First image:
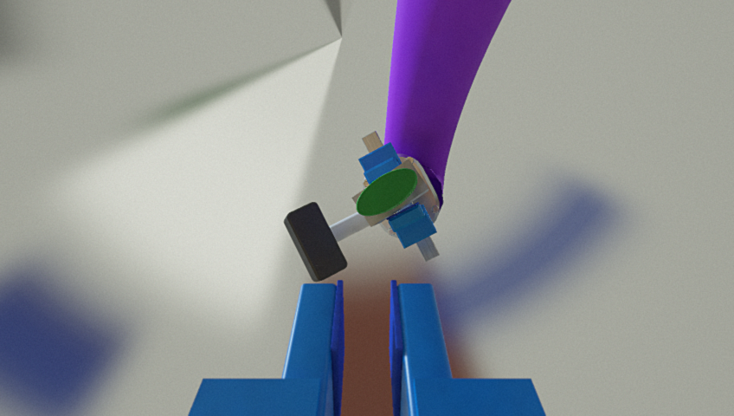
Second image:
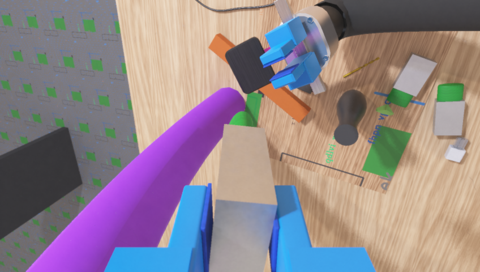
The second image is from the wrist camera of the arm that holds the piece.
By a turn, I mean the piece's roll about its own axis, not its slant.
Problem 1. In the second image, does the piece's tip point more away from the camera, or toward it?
Away

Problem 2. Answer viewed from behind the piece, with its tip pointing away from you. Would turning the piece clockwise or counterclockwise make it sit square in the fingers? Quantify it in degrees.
7° counterclockwise

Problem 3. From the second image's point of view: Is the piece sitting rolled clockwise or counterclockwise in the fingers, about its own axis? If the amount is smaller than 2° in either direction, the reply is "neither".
Clockwise
